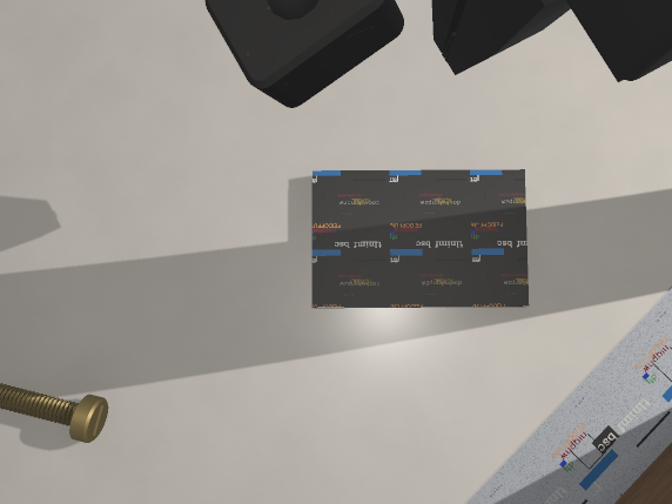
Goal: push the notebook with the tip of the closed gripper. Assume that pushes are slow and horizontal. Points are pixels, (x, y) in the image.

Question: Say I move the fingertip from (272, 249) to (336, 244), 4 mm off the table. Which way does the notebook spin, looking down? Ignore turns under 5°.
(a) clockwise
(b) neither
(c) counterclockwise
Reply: b
